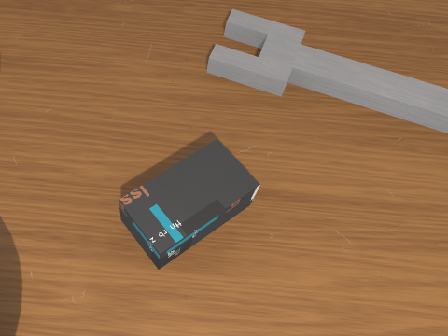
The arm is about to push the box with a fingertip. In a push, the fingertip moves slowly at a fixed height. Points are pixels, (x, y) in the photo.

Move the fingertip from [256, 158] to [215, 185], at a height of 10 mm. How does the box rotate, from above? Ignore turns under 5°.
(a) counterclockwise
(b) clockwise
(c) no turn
c
